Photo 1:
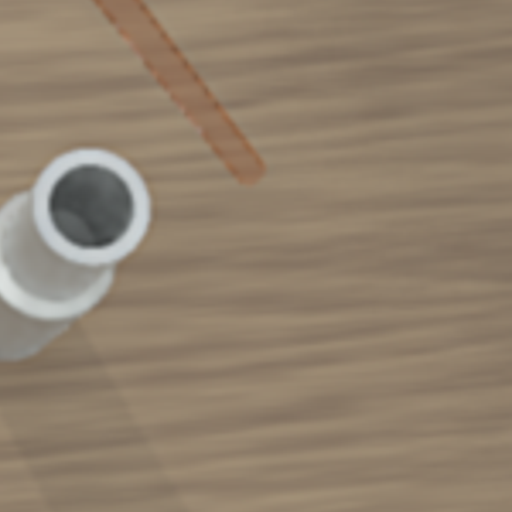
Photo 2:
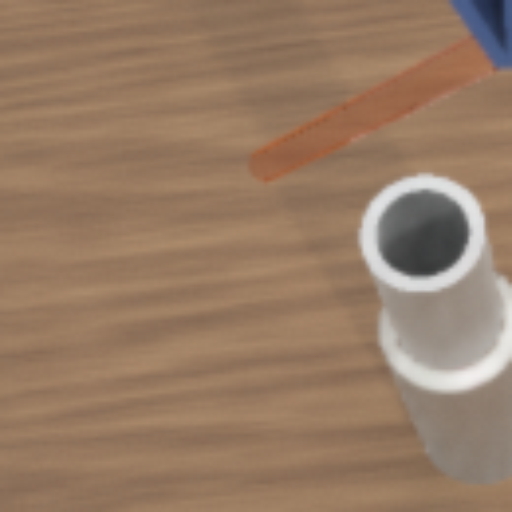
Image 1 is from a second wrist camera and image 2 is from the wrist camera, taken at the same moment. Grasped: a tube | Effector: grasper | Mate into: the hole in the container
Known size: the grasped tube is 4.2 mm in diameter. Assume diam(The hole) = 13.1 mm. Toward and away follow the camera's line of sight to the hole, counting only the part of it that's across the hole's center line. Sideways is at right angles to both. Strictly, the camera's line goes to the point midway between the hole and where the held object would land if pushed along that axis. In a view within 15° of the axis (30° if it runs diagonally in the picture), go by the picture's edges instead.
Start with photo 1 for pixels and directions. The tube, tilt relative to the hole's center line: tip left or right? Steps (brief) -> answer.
Tip at (250, 171)
30 mm back along its center line: (170, 68)
If it were straight, that would be at (328, 106)
The difference has a component of 140.6 px left
At about 8.36 px/mm, that's 140.6 / 8.36 = 16.8 mm
Its back end leans asin(16.8 / 30) = 34° that way, so its tip points right
Answer: right
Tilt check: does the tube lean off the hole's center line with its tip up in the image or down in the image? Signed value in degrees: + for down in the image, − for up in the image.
+12
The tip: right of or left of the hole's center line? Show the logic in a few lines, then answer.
Tip at (250, 171), hole at (91, 206)
Gap along the axis ≈ 22.1 mm
Pushed straight in, it lands at (206, 208)
Its miss has a component of 114.7 px right
Scale that way ≈ 6.65 px/mm
Offset = 114.7 / 6.65 = 17.2 mm
Answer: right
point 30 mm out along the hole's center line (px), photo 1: (137, 153)
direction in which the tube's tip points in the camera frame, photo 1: [0.50, 0.34, 0.80]
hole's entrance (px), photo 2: (422, 233)
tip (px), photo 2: (264, 165)
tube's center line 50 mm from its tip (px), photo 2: (450, 70)
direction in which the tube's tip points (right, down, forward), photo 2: [-0.50, 0.02, 0.87]
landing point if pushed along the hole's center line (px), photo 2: (298, 237)
